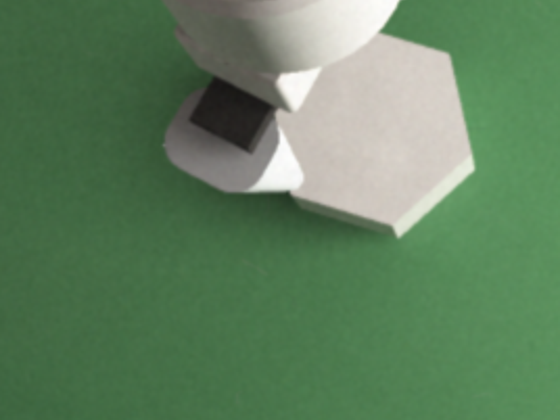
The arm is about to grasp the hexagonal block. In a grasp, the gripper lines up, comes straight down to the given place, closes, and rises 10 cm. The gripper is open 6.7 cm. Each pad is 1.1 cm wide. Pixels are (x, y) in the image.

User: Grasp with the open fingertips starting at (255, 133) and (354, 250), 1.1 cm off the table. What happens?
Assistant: It slips out as the fingers close.
